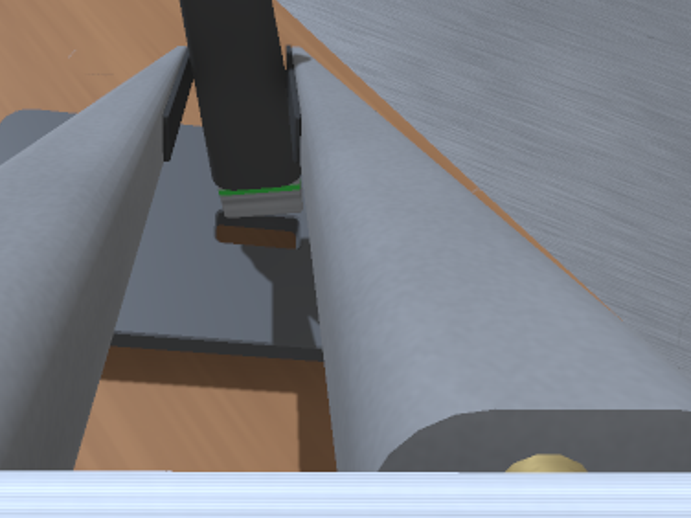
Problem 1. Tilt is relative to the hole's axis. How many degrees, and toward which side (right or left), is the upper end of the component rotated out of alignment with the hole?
16° to the left
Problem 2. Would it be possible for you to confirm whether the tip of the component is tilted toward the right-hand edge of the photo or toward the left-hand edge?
It is tilted toward the right-hand edge.
